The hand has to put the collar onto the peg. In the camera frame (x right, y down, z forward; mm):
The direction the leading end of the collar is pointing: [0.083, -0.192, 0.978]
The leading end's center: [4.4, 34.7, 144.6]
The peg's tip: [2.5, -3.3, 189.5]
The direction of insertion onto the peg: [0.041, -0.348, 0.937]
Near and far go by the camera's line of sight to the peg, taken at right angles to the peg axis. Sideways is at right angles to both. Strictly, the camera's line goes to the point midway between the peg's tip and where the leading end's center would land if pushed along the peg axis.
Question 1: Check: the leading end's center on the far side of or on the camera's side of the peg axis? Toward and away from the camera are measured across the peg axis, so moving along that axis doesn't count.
Far side

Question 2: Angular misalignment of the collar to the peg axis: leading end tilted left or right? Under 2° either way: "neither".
Right

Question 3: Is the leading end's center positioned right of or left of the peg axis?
Right

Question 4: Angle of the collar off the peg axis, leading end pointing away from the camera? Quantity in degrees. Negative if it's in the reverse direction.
9
